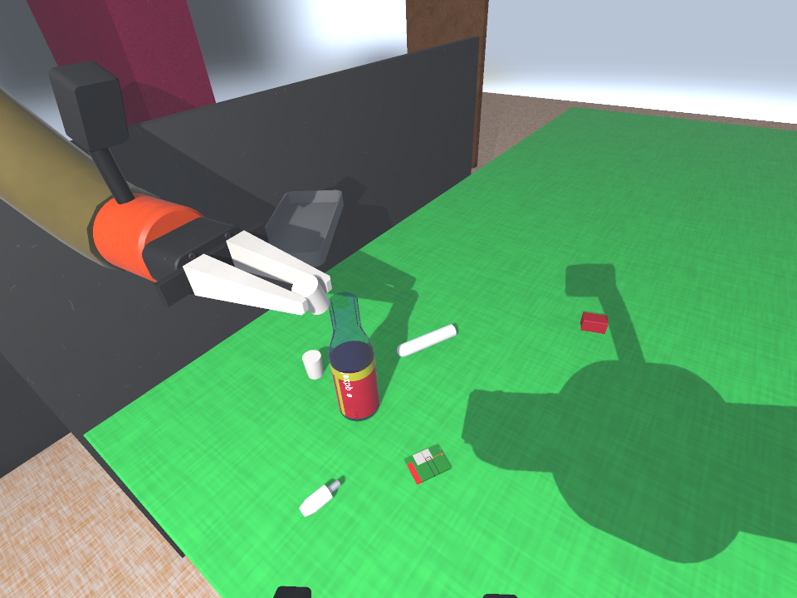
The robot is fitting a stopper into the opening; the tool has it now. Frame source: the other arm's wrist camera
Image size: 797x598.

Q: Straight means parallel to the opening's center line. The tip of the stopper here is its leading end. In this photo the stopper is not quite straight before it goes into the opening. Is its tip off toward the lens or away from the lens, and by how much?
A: Away from the lens, 16°
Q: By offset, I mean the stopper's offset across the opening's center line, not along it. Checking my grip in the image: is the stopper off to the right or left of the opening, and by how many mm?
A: Left, 17.8 mm
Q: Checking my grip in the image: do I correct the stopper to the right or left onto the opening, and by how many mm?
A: Right, 17.8 mm
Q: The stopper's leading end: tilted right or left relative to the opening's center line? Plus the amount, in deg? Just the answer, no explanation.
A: right, 15°
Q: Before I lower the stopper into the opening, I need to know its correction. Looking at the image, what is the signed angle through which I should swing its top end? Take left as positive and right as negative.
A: -15°
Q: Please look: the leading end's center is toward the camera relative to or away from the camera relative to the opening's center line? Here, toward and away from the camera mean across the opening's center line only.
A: toward
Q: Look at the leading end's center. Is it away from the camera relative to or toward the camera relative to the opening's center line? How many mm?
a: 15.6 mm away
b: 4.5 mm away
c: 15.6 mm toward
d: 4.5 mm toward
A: c
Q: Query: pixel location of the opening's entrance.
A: (342, 300)
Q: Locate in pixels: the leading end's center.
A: (319, 305)
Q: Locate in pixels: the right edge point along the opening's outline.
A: (354, 298)
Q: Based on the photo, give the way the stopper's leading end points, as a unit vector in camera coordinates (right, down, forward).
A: [0.23, 0.53, 0.82]
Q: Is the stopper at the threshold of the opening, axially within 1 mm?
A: no
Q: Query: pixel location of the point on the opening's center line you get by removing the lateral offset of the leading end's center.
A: (340, 288)
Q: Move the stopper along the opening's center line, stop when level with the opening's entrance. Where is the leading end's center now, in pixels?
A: (321, 317)
